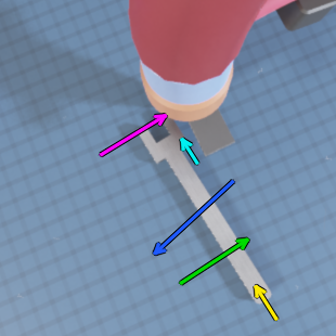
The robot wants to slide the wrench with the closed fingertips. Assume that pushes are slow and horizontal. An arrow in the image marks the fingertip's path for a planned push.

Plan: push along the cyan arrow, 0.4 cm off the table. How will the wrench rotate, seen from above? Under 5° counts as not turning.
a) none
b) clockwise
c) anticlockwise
a
